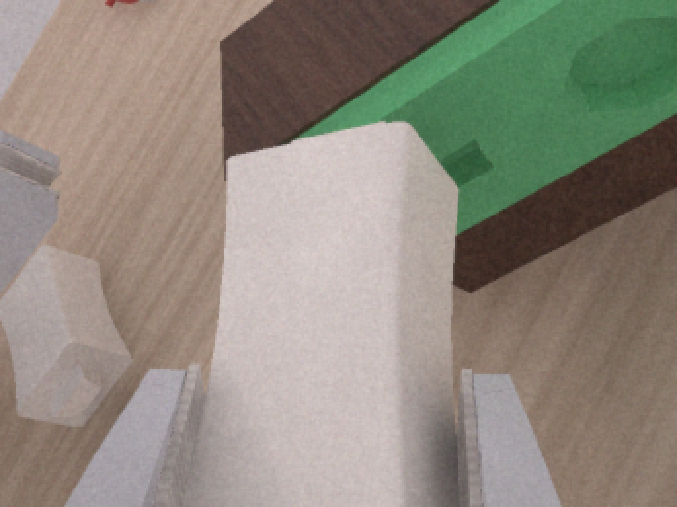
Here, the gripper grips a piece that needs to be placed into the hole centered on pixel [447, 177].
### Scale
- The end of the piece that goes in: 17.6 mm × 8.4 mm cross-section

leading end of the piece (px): (348, 142)
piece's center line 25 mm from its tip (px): (340, 285)
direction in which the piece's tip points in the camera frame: [0.01, -0.81, 0.58]
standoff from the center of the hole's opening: 3 mm
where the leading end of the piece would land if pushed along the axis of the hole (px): (346, 130)

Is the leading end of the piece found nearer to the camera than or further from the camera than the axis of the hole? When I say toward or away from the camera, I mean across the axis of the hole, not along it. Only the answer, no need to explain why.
nearer

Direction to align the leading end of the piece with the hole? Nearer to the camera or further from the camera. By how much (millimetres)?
further, 20 mm

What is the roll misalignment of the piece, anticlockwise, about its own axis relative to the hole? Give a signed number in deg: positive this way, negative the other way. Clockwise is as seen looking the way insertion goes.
-17

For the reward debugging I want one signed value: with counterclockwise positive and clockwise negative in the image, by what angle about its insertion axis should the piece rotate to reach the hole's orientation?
17°

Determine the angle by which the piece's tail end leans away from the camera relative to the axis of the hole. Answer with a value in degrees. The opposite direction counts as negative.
4

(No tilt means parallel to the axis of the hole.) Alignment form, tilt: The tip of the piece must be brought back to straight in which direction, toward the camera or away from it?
The tip must be brought back 4° away from the camera.

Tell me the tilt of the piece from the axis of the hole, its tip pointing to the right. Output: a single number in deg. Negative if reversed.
10

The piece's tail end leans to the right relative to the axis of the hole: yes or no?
no
